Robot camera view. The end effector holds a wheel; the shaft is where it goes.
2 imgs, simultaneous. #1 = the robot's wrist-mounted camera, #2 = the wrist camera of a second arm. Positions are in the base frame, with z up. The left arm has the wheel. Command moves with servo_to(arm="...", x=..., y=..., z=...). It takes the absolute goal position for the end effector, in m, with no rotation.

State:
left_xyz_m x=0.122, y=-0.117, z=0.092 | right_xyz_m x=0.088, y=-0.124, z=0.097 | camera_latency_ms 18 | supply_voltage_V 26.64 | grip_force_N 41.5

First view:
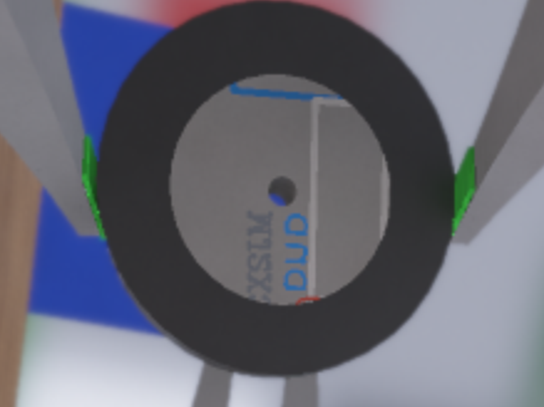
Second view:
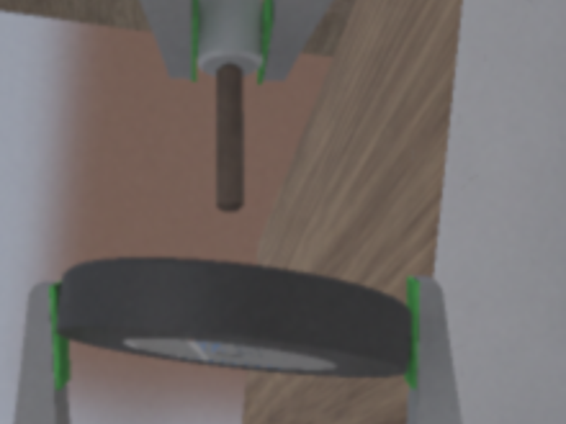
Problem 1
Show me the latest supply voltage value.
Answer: 26.64 V
